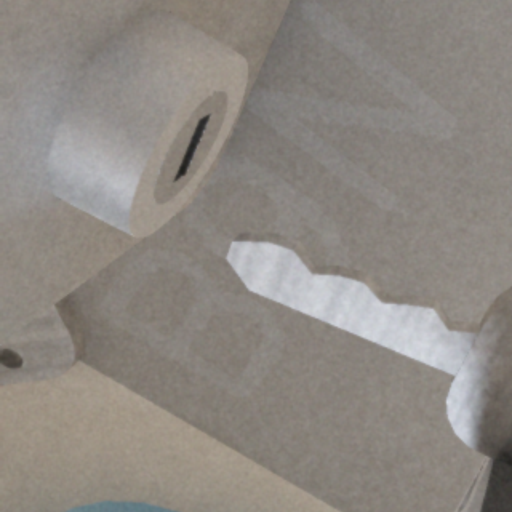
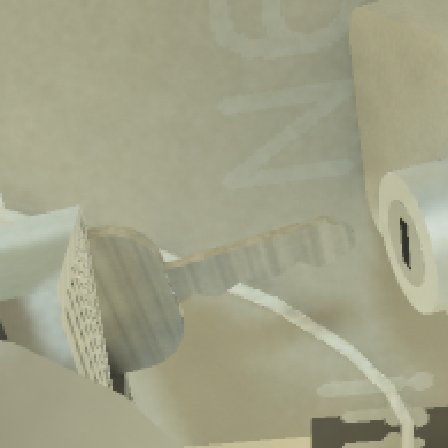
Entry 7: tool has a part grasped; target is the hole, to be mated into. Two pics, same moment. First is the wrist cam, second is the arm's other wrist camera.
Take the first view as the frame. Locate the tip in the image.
(233, 245)
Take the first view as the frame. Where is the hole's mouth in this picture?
(191, 147)
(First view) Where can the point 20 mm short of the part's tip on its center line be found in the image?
(419, 325)
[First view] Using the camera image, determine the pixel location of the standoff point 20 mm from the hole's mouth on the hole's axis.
(377, 251)
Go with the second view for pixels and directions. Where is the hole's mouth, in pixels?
(405, 243)
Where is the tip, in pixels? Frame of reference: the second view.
(353, 234)
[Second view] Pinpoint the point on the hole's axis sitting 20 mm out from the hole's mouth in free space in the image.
(265, 277)
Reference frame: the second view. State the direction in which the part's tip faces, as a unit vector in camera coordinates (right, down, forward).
[0.93, -0.28, -0.25]
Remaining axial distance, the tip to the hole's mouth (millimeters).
8 mm
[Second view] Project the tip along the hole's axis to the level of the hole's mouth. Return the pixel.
(412, 219)
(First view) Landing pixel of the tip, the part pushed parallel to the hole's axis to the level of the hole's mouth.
(156, 204)
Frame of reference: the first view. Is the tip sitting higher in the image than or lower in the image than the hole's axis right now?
lower
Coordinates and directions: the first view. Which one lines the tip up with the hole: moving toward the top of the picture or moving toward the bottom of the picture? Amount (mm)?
7 mm up
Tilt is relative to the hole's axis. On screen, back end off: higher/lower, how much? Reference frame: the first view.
Higher, 5°
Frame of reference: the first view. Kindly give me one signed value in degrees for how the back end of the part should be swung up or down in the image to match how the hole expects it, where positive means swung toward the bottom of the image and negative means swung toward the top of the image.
+5°
